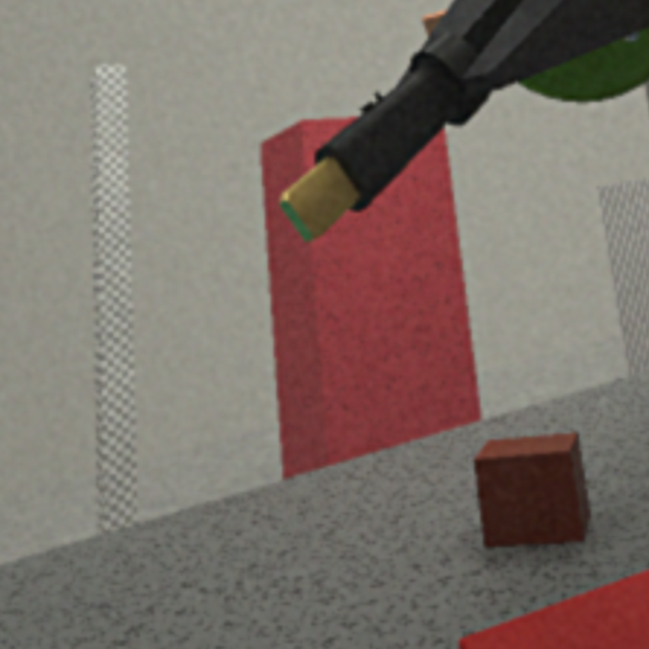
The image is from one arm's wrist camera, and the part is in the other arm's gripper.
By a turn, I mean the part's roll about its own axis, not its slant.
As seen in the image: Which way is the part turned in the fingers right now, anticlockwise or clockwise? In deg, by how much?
anticlockwise, 17°
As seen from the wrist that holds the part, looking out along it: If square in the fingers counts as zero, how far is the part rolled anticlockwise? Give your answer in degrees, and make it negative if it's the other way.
-17
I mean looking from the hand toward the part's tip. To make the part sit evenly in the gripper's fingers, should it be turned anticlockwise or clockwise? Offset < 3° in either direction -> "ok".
anticlockwise
